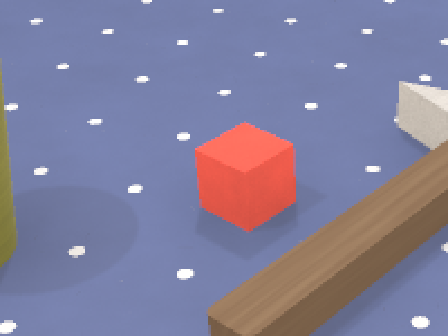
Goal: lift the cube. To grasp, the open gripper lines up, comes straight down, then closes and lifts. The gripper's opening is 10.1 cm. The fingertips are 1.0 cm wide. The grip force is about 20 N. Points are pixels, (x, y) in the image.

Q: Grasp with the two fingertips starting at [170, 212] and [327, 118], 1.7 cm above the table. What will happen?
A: It's held firmly, and lifts cleanly.
